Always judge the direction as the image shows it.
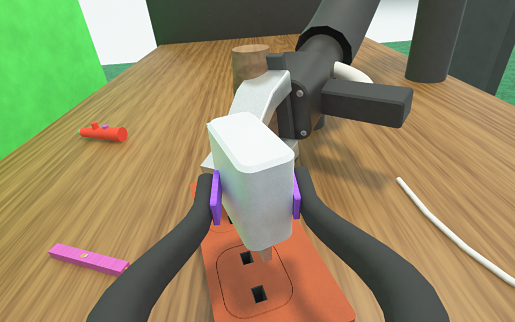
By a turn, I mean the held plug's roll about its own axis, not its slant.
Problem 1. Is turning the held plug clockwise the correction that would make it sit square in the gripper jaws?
Yes
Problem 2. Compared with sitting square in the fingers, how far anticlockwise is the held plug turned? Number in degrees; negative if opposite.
22
